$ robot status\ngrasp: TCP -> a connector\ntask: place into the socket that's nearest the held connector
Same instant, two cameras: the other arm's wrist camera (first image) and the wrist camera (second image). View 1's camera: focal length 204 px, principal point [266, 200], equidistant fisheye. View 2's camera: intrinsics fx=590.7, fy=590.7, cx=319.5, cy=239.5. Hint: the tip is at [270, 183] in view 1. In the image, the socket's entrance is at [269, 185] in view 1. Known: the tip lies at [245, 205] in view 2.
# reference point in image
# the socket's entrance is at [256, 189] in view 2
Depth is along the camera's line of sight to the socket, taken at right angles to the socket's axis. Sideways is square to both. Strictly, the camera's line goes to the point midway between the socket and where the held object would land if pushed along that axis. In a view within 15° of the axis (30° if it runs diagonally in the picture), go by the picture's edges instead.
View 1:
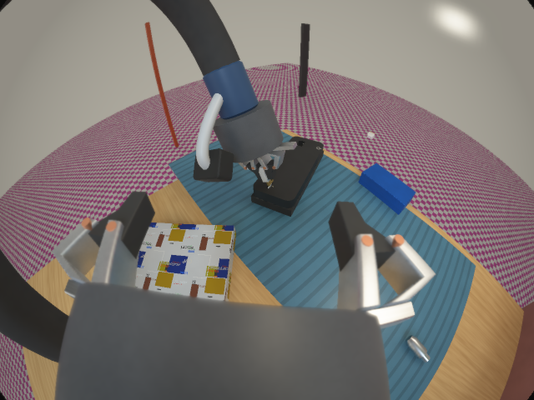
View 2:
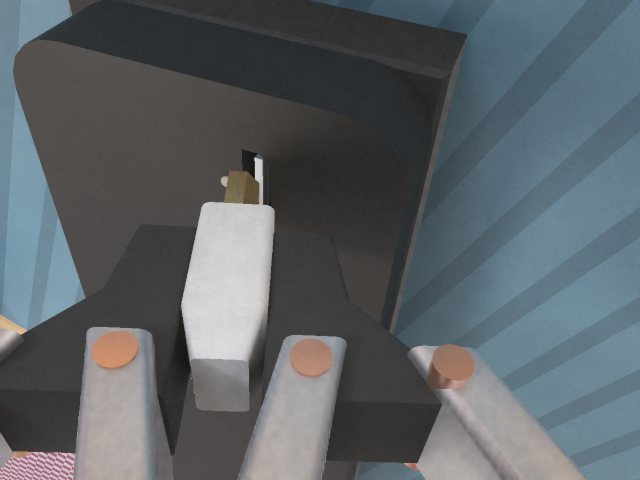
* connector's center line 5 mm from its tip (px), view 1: [269, 180]
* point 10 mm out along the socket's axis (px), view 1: [269, 180]
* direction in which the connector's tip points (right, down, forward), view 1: [0.33, 0.75, 0.58]
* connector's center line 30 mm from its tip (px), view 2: [223, 367]
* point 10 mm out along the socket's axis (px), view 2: [228, 228]
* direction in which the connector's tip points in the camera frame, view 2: [0.00, -0.70, 0.71]
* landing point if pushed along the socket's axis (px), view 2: [254, 193]
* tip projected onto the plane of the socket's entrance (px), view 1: [270, 185]
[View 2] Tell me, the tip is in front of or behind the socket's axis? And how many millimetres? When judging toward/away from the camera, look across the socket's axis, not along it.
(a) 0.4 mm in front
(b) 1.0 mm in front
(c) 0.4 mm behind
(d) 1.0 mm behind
d
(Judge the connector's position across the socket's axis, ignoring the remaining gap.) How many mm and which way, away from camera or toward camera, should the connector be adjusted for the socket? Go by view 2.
1.0 mm toward the camera.
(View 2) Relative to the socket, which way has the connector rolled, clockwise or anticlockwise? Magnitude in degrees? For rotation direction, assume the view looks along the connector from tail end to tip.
clockwise, 0.6°
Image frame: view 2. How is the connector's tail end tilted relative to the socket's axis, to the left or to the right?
right
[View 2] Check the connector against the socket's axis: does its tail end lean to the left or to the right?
right
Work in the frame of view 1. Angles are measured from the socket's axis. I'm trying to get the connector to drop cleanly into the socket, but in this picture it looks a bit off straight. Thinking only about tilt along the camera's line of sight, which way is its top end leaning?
Away from the camera
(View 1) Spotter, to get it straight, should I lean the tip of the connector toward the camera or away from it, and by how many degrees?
Away from the camera, 9.8°
